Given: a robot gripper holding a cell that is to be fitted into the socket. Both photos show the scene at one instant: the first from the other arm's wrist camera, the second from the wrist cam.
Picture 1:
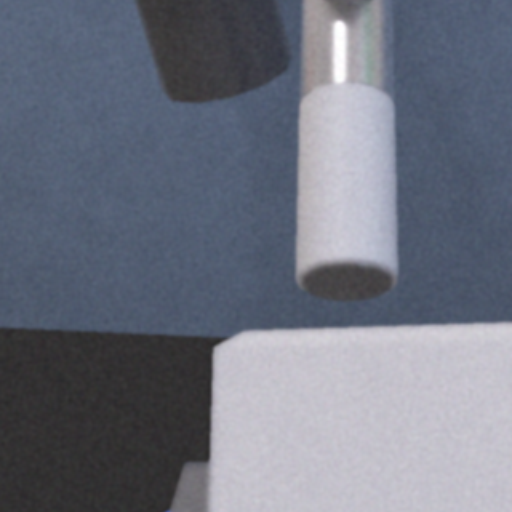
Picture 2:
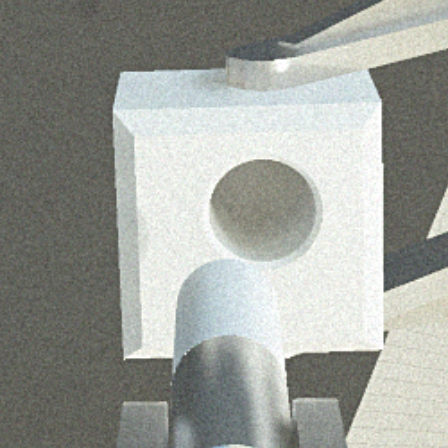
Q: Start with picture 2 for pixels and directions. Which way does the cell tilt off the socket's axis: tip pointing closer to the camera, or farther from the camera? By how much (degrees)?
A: farther, 1 degree
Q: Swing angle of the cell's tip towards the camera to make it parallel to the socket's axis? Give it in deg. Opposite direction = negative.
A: 1
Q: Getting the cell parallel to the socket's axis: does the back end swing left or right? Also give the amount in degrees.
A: 0 degrees
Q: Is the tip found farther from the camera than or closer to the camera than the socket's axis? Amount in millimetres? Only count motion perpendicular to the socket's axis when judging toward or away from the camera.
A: farther, 6 mm
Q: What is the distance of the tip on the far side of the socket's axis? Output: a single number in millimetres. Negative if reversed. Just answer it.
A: 6
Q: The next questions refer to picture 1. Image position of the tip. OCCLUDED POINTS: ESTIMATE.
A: (347, 283)
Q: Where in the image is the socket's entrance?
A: (412, 370)
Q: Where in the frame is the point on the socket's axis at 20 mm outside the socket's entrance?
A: (403, 186)
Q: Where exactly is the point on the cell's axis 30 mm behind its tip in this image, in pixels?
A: (347, 41)
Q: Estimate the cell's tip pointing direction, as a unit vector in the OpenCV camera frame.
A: [0.01, 0.86, -0.52]
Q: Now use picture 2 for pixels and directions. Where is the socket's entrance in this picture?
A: (262, 213)
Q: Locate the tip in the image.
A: (226, 305)
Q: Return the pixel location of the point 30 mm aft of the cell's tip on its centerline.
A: (230, 431)
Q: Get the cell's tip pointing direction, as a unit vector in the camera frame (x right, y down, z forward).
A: [-0.02, -0.19, 0.98]
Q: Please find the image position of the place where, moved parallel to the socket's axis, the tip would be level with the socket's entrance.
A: (225, 267)
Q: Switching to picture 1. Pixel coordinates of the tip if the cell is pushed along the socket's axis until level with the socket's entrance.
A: (349, 387)
